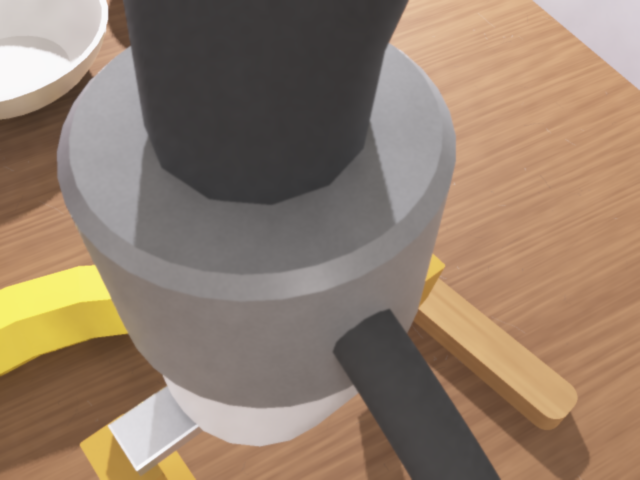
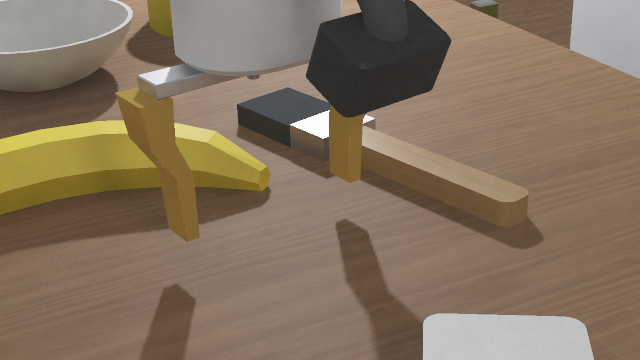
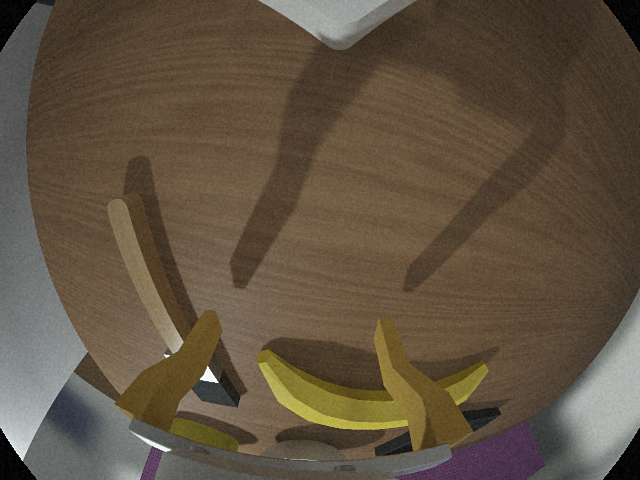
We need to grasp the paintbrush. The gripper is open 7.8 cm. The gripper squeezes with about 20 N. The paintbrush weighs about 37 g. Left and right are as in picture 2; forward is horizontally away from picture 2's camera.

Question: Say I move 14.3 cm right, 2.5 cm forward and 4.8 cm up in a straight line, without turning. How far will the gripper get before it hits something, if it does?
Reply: All the way
